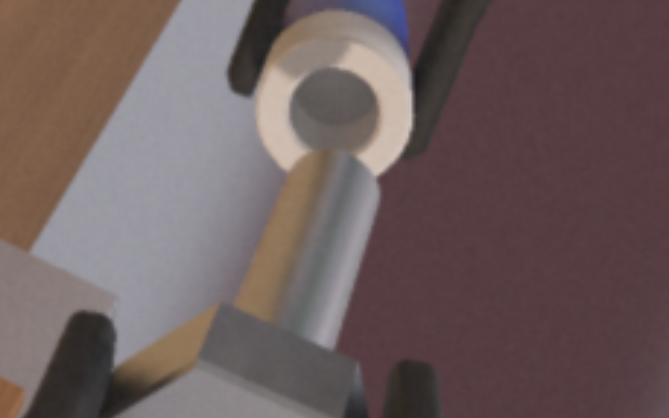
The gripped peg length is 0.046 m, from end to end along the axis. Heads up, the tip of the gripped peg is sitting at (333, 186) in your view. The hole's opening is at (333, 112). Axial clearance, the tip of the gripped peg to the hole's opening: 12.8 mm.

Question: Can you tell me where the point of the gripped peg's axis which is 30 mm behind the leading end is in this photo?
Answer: (269, 365)

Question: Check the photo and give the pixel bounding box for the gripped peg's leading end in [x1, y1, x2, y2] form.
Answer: [295, 151, 372, 220]

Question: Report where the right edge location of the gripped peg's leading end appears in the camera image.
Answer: (372, 193)

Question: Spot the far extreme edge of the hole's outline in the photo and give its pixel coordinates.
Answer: (330, 156)

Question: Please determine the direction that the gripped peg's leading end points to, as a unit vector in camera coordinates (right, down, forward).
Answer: [0.24, -0.35, 0.91]

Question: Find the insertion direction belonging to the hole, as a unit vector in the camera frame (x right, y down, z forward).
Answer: [0.09, -0.16, 0.98]

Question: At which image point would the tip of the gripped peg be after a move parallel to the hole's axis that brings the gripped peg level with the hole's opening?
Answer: (337, 147)

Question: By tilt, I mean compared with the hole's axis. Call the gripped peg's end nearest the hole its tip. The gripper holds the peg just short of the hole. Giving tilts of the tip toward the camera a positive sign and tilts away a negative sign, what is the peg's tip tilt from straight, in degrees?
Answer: +12°

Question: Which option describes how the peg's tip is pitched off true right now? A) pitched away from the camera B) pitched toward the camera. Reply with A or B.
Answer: B

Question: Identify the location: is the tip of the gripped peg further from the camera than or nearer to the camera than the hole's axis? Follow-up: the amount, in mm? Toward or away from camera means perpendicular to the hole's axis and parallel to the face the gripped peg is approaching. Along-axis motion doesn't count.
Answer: Further, 3.9 mm

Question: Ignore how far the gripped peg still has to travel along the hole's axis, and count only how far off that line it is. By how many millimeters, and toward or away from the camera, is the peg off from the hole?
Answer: 3.9 mm away from the camera.

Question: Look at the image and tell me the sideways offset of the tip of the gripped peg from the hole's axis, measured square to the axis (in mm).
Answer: 3.9 mm
